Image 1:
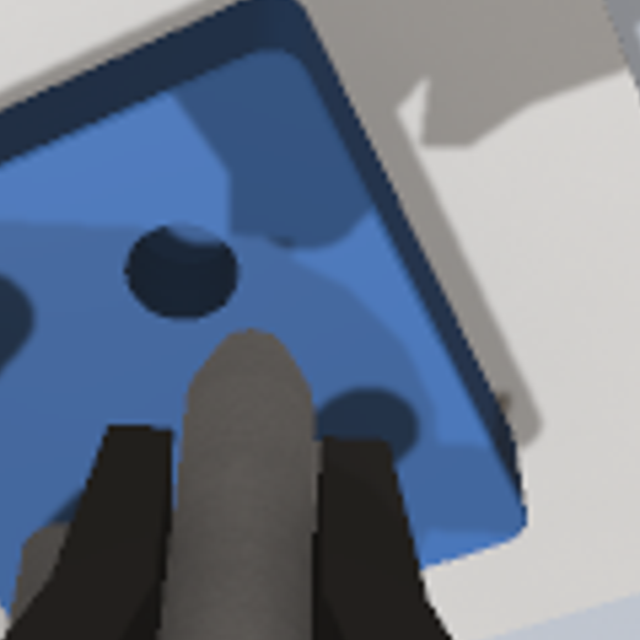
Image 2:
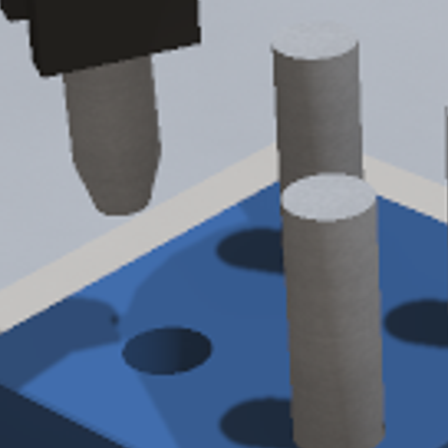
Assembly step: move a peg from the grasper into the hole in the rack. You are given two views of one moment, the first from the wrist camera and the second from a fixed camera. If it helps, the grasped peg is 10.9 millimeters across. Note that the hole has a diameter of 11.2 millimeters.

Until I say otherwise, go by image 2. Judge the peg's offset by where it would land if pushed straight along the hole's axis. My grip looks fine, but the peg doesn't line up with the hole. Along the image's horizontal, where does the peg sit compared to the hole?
To the left of it.
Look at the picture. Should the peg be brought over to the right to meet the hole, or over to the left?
right
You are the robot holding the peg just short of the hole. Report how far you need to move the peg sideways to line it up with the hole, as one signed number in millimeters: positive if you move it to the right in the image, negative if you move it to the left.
+4.2 mm
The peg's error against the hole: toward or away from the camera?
Away
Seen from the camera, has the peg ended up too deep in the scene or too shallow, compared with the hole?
Too deep
